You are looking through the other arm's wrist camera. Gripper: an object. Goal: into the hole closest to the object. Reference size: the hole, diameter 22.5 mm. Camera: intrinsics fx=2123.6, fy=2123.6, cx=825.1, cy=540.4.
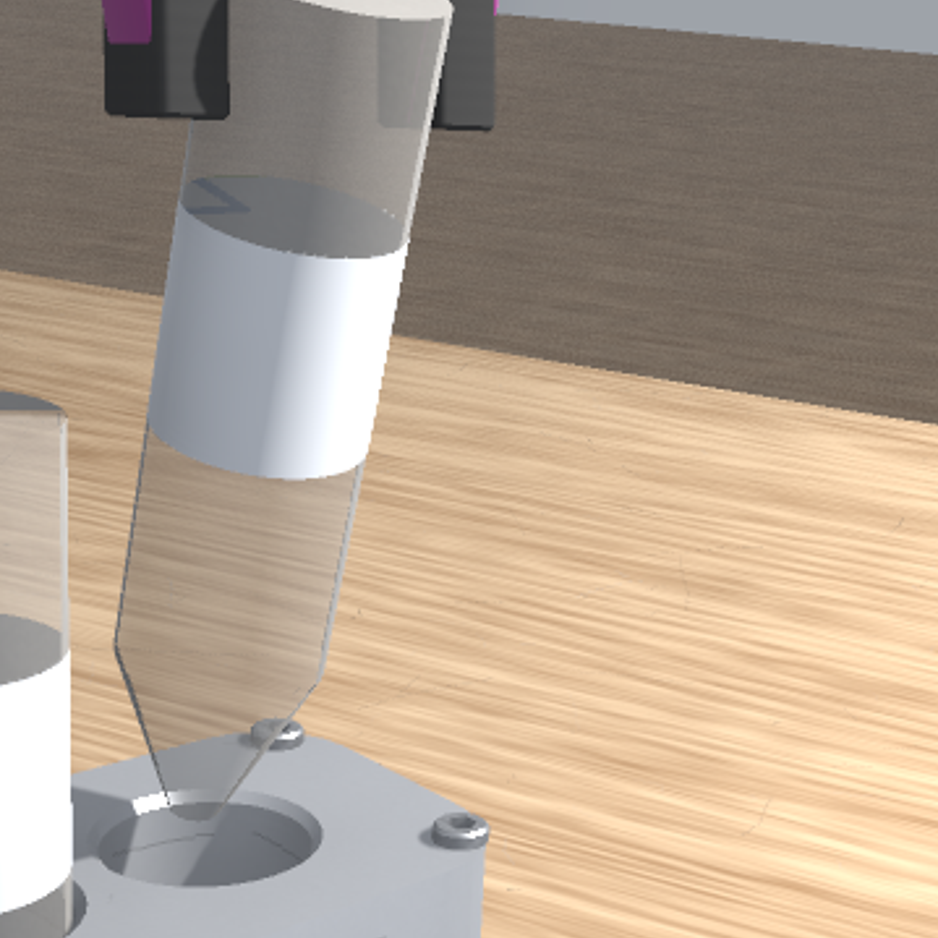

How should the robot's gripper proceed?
Swing the object's back end 7° left and 10° away from the camera, pivoting on its leading end. Shift the object 1 mm right and 3 mm toward the camera. Then push it straight in.
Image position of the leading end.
(194, 806)
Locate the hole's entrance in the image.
(206, 835)
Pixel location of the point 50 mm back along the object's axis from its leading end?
(264, 396)
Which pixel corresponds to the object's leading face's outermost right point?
(219, 808)
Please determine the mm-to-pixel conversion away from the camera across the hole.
4.0
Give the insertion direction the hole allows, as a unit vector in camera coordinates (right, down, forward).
[-0.09, 0.95, 0.29]
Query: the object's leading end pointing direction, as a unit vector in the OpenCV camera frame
[-0.26, 0.88, 0.40]
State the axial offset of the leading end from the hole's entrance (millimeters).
2 mm
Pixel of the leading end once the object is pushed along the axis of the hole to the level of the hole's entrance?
(194, 824)
